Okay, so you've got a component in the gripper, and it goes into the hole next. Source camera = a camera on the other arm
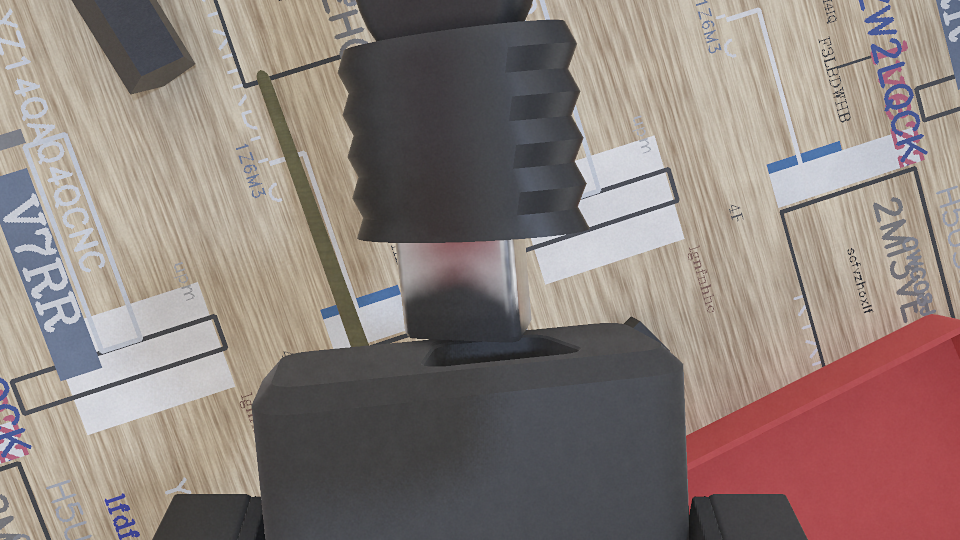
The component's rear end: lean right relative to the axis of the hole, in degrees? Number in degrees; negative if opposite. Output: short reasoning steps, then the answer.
Tip at (476, 330)
30 mm back along its center line: (453, 91)
If it were straight, that would be at (459, 91)
The difference has a component of 5.9 px left
At about 8.18 px/mm, that's 5.9 / 8.18 = 0.7 mm
Its rear end leans asin(0.7 / 30) = 1° that way, so its tip points right
Answer: -1
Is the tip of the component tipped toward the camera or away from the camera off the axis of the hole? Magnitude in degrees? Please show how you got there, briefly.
Tip at (476, 330)
30 mm back along its center line: (453, 91)
If it were straight, that would be at (459, 91)
The difference has a component of 1.2 px toward the camera
At about 0.77 px/mm, that's 1.2 / 0.77 = 1.6 mm
Its rear end leans asin(1.6 / 30) = 3° that way, so its tip points away from the camera
Answer: Away, 3°
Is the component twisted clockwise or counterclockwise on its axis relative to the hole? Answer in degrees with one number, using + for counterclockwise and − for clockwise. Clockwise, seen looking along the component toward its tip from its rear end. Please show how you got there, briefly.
Across its tip, its midline runs from (425, 328) to (530, 332)
Matched to the hole, that would run from (417, 337) to (533, 323)
So it's rolled about 36° clockwise
Answer: -36
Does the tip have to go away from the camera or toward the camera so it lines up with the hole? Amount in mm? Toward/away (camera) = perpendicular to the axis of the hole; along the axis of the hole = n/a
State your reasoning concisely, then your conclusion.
Tip at (476, 330), hole at (496, 348)
Gap along the axis ≈ 1.0 mm
Pushed straight in, it lands at (476, 338)
Its miss has a component of 11.7 px away from the camera
Scale that way ≈ 1.71 px/mm
Offset = 11.7 / 1.71 = 6.8 mm
Answer: Toward, 6.8 mm
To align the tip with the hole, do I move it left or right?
Right
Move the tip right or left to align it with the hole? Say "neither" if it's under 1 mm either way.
Right
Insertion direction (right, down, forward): [0.07, 0.99, 0.12]
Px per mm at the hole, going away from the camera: 1.8
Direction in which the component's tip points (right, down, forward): [0.09, 0.98, 0.17]
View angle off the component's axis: 76°
